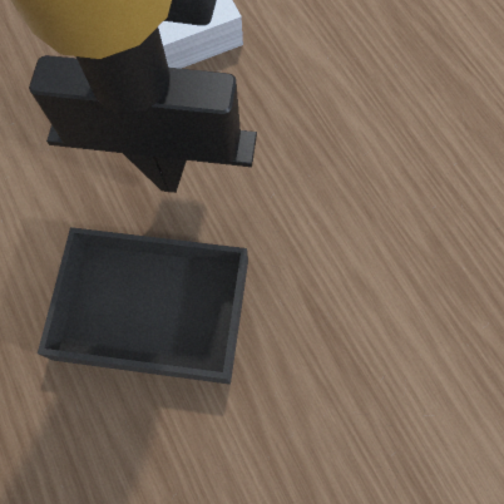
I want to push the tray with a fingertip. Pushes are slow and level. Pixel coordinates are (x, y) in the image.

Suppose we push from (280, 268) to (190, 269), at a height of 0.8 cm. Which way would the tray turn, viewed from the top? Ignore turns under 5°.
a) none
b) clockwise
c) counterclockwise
c
